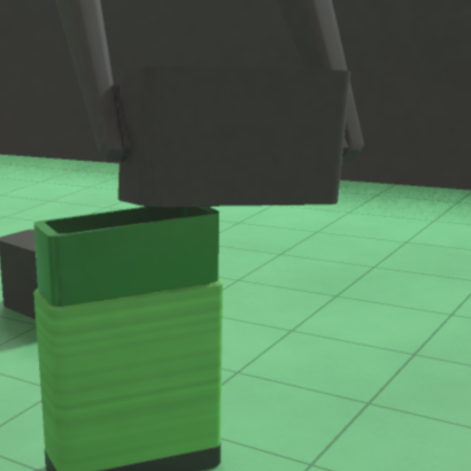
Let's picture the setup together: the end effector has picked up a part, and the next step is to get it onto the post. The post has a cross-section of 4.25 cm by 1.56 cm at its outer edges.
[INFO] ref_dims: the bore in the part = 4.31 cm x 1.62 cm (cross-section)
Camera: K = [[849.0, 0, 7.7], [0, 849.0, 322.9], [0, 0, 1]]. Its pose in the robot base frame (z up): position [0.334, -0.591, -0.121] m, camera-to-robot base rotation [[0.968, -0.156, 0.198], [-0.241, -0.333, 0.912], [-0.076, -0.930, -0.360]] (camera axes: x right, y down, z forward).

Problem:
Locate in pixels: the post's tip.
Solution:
(126, 217)
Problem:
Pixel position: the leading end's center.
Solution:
(226, 202)
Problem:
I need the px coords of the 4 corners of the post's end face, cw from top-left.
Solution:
(31, 221), (194, 199), (223, 212), (49, 237)
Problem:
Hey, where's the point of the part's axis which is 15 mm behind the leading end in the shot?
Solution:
(230, 134)
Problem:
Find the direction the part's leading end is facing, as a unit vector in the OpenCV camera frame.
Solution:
[-0.01, 0.97, 0.23]
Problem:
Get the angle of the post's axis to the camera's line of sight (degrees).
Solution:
75.5
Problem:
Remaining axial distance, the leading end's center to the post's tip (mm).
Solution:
4 mm
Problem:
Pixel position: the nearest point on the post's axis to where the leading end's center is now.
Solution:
(125, 202)
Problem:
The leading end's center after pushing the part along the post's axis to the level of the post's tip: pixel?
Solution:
(226, 217)
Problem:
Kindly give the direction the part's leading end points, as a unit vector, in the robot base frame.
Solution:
[-0.11, -0.12, -0.99]
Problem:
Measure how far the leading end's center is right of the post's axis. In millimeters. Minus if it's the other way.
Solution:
23
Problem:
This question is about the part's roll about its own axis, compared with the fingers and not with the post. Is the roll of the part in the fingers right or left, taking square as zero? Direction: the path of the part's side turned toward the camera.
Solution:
Right
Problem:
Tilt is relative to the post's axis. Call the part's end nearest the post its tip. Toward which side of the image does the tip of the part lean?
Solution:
Left
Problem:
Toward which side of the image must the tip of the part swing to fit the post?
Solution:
Right
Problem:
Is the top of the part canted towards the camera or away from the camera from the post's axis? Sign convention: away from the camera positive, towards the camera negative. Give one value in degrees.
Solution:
8.8
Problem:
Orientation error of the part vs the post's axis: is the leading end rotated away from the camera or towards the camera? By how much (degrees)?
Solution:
8.8° towards
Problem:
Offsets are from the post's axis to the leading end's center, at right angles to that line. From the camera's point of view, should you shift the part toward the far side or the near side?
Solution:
The far side
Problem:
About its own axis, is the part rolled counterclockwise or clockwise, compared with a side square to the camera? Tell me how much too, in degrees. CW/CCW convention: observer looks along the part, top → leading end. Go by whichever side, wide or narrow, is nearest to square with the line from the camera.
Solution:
27.0° counterclockwise
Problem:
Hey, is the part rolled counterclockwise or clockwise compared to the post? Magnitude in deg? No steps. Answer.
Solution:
1.1° clockwise
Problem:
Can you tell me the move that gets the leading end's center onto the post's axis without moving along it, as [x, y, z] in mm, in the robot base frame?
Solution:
[-19.7, 12.2, 0.0]
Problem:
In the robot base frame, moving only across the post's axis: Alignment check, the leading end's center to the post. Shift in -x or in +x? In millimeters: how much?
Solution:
20 mm -x
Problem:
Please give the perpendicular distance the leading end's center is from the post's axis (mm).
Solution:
23
